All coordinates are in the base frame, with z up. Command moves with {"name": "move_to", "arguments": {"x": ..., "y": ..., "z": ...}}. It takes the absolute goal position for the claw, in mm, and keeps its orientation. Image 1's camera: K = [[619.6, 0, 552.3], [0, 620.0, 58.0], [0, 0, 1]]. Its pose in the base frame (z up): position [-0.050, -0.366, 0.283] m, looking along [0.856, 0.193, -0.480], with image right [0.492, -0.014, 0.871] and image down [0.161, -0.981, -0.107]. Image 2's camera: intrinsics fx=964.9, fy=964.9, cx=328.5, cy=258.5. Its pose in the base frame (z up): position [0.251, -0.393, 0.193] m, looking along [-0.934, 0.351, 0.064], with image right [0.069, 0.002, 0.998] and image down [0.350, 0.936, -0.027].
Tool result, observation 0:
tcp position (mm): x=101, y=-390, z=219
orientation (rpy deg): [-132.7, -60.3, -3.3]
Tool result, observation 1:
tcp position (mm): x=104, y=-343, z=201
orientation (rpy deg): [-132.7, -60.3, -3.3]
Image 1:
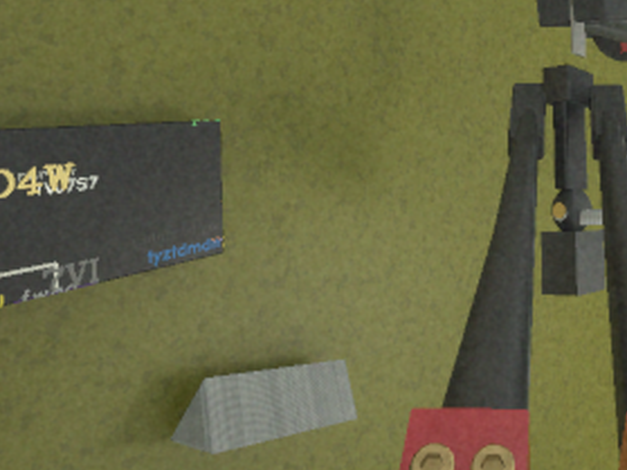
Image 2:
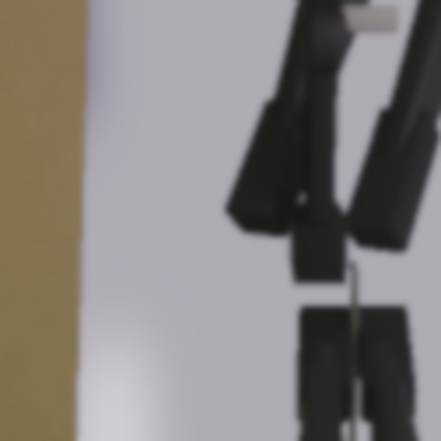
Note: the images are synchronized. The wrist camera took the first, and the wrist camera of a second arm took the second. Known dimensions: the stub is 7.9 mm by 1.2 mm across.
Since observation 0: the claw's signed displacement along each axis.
x=3, y=47, z=-18
